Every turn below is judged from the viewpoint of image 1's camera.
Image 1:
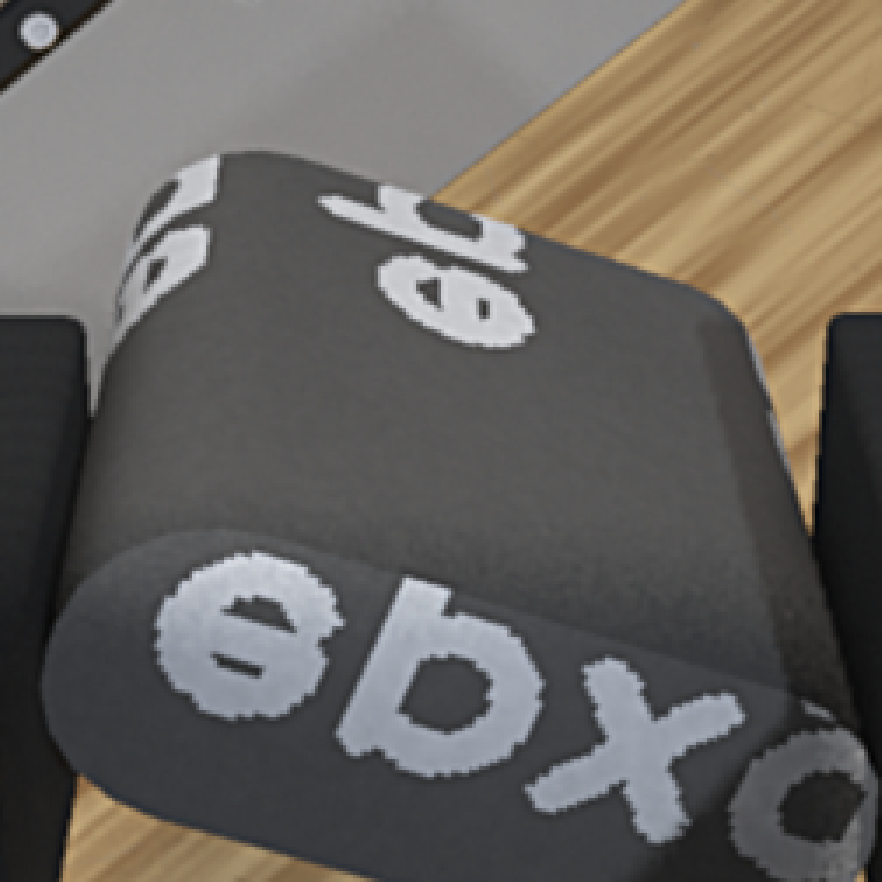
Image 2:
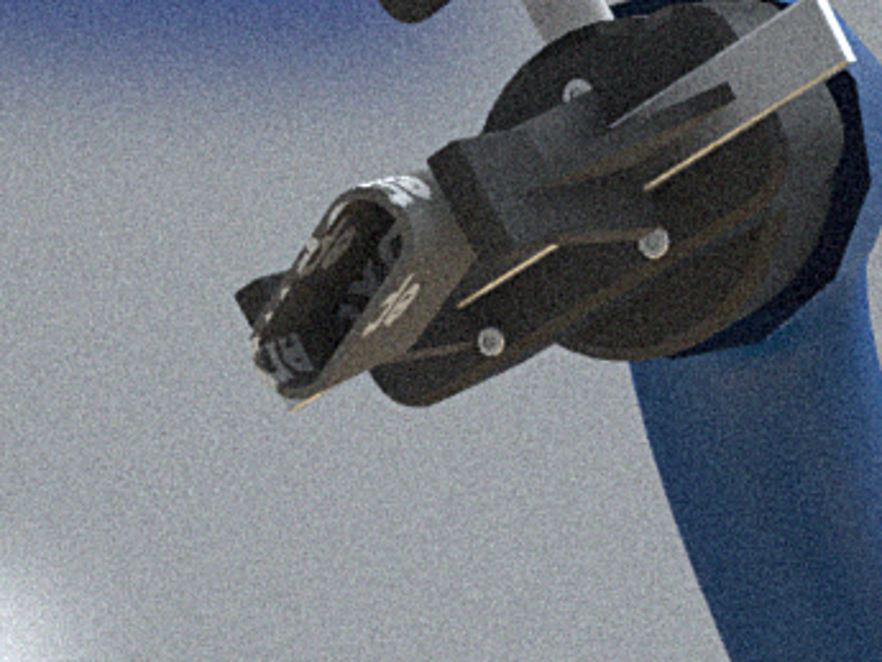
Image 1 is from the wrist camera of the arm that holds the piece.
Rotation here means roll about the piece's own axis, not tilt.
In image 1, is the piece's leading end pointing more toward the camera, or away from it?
away
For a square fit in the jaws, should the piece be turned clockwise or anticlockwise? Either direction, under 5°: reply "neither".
anticlockwise
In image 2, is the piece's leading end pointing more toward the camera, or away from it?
toward
